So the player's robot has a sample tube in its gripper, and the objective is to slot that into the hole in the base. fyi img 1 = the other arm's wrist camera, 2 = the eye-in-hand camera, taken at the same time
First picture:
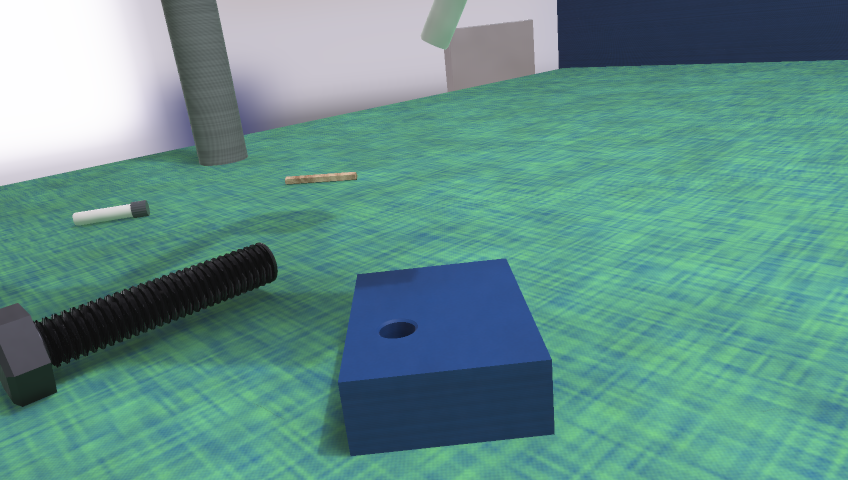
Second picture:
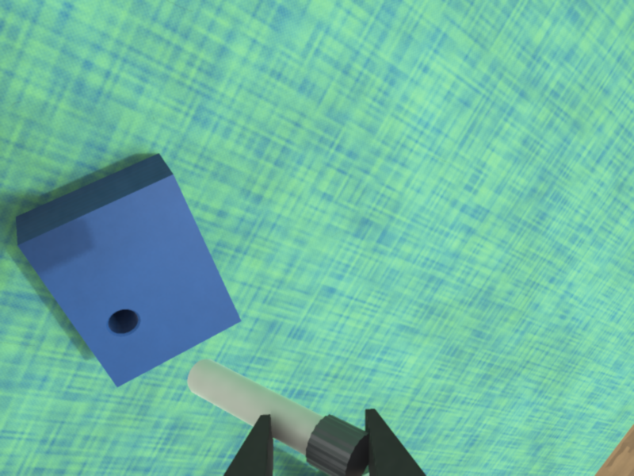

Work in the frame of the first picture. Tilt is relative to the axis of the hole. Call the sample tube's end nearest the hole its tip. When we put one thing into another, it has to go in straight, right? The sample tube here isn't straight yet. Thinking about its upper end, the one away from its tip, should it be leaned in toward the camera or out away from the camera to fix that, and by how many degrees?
Out away from the camera, 6 degrees.

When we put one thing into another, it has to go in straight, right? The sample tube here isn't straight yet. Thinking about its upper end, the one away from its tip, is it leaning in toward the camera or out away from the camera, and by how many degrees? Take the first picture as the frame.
In toward the camera, 6 degrees.

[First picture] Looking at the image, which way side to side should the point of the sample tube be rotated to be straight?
Right

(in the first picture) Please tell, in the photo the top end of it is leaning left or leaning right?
right

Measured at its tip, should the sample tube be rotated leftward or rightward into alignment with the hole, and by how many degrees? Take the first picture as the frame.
Rightward, 28°

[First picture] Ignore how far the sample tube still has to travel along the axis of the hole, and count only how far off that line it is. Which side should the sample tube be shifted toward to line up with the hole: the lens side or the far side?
the lens side

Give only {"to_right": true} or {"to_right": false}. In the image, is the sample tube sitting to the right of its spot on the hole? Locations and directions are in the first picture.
{"to_right": true}
